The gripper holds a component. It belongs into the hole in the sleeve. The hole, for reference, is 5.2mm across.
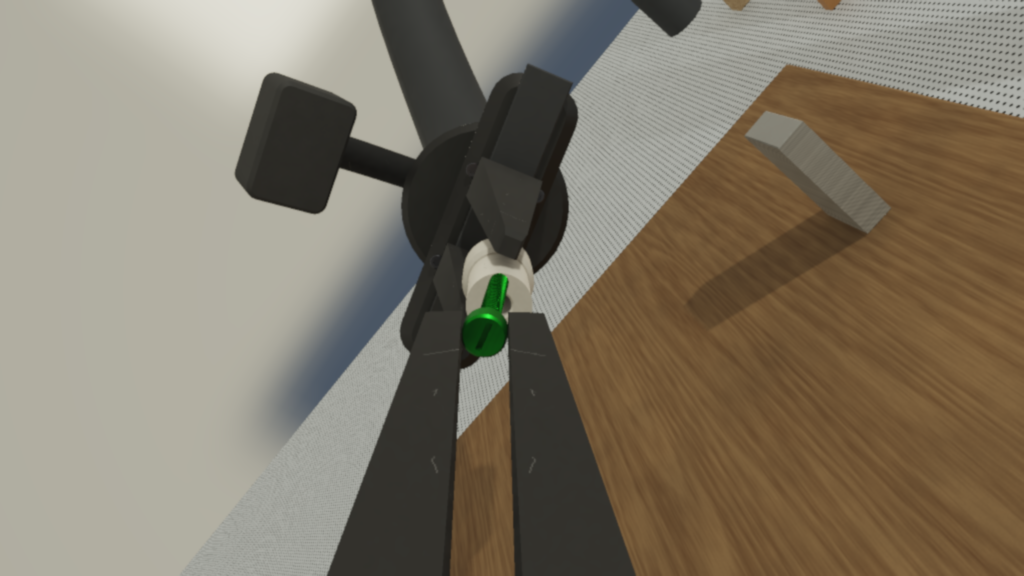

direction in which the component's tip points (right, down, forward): [0.07, -0.30, 0.95]
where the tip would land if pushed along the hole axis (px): (498, 273)
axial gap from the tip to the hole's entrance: 7.7 mm
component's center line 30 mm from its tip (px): (483, 336)
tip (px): (499, 281)
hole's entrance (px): (499, 305)
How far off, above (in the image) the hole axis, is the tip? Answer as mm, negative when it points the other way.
+7.1
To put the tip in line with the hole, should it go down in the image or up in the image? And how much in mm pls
down, 7.1 mm
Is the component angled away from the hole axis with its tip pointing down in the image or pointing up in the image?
up
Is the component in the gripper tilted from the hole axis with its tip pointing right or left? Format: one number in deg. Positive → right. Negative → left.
+5
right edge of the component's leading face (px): (508, 282)
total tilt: 6 degrees
